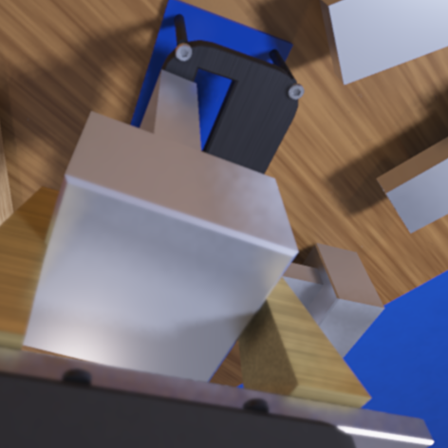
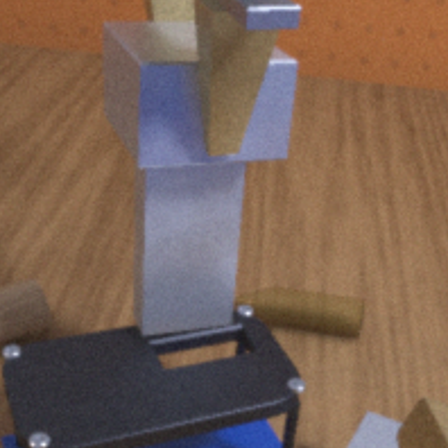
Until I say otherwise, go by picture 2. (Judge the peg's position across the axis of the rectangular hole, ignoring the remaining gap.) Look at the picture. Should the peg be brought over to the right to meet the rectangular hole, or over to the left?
right

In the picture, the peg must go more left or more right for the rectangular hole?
More right

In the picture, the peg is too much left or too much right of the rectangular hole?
Too much left

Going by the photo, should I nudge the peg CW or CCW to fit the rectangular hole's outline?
Nudge it 3° CCW.

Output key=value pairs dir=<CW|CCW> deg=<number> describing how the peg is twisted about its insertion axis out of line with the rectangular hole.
dir=CW deg=3

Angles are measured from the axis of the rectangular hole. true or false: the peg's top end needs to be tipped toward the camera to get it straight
true

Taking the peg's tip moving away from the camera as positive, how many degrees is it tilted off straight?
-4°

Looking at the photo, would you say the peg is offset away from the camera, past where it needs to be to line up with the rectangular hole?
Yes

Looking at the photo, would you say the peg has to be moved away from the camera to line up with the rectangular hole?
No
